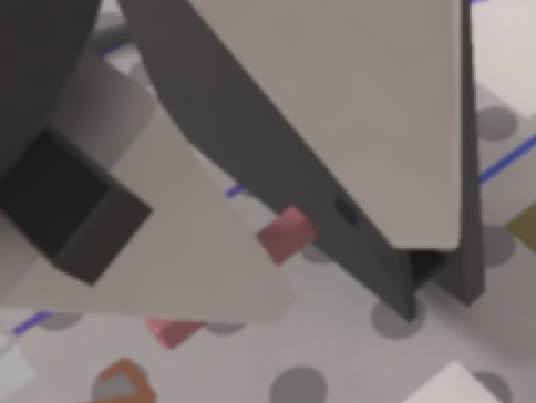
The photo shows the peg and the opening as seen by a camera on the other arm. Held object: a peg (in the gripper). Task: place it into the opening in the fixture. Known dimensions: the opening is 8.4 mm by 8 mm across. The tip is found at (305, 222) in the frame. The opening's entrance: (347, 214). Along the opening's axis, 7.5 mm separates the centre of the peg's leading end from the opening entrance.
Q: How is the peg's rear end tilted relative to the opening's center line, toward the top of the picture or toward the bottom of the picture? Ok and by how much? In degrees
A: up, 0.6 degrees

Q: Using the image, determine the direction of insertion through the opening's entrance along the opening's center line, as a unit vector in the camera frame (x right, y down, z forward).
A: [0.69, -0.59, 0.42]

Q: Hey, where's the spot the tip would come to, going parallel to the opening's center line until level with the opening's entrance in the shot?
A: (334, 198)

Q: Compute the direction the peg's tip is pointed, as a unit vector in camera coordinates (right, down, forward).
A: [0.69, -0.58, 0.44]

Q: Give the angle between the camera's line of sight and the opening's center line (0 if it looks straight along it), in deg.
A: 70.4 degrees

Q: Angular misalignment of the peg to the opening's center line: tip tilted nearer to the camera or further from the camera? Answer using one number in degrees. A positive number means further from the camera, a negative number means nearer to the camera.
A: 1.0

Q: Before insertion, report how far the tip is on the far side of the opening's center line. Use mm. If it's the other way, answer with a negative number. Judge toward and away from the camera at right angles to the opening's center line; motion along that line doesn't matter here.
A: 0.6

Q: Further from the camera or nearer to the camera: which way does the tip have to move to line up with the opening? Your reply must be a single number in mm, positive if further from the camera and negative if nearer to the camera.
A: -0.6

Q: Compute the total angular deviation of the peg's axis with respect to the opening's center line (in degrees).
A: 1.2 degrees
